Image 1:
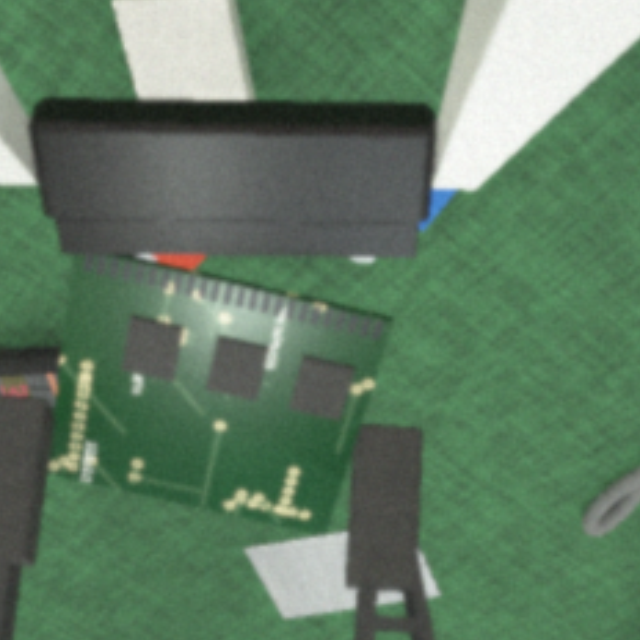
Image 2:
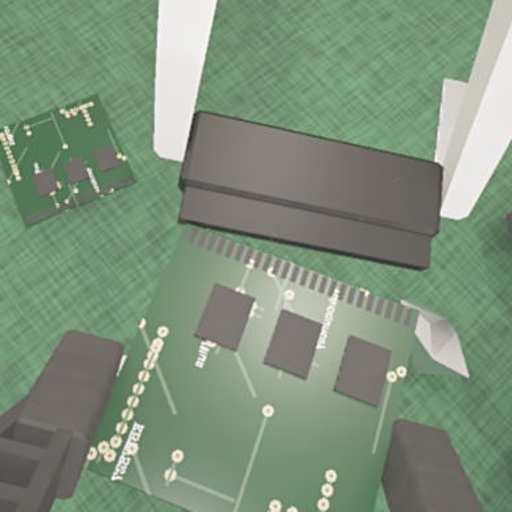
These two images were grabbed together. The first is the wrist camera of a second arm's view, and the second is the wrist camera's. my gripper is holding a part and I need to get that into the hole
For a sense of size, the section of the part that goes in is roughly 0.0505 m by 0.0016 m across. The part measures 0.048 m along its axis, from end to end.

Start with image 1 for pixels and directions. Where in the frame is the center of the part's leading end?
(236, 281)
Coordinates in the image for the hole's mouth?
(240, 244)
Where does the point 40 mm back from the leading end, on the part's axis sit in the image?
(195, 469)
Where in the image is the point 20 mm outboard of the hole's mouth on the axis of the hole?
(244, 338)
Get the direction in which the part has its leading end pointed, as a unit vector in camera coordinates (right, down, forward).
[0.23, -0.81, -0.54]
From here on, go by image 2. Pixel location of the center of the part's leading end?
(301, 266)
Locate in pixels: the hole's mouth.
(304, 245)
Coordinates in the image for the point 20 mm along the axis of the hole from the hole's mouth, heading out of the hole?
(290, 342)
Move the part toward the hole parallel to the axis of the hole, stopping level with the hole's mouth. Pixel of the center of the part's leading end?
(304, 242)
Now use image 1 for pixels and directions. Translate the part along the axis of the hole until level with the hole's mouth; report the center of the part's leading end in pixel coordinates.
(235, 256)
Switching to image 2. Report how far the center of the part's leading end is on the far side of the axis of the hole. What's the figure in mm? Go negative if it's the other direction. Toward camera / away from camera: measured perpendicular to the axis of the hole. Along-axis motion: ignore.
-3.0
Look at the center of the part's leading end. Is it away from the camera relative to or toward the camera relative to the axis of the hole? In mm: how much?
Toward, 3.0 mm
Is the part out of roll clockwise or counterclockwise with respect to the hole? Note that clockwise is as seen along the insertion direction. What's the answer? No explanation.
Counterclockwise
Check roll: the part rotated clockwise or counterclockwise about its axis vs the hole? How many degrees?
Counterclockwise, 5.8 deg
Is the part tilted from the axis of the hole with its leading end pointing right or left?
Right
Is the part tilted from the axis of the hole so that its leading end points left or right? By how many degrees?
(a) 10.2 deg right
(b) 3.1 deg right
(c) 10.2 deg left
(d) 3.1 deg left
a
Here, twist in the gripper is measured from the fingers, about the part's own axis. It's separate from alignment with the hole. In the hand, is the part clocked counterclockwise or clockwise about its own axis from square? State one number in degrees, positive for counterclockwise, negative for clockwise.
4.7
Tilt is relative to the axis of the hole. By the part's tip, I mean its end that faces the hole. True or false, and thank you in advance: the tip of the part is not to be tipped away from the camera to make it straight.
True
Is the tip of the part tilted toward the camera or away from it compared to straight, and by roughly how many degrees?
Away from the camera, 9.6°
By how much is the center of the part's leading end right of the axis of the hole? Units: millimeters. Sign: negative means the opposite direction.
0.0
